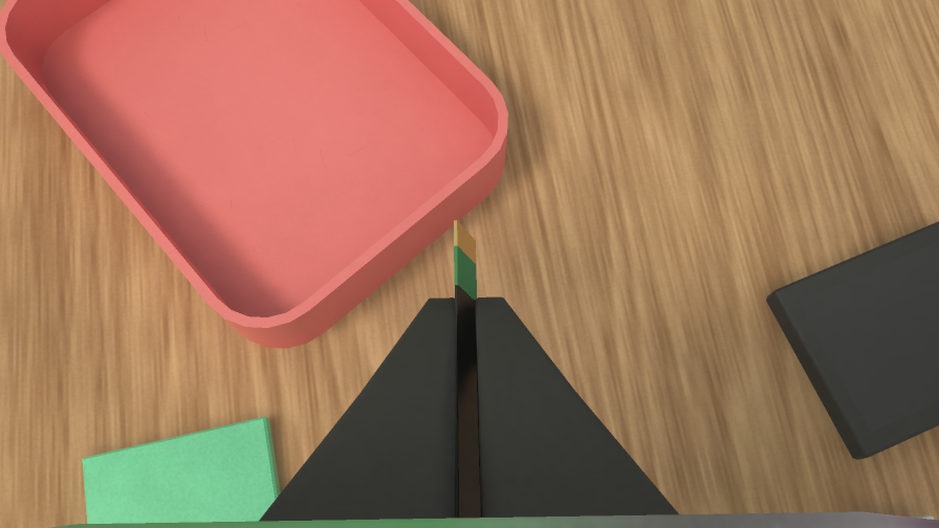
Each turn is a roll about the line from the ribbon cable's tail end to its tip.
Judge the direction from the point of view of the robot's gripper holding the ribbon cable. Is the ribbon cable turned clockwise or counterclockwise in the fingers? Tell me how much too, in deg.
Counterclockwise, 21.9°

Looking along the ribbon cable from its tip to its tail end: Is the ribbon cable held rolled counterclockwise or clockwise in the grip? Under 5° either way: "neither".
Clockwise

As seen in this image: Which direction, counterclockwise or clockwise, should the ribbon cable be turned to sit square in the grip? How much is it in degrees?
Clockwise, 21.9°

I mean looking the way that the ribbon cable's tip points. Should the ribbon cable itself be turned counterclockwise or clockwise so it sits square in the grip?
Clockwise
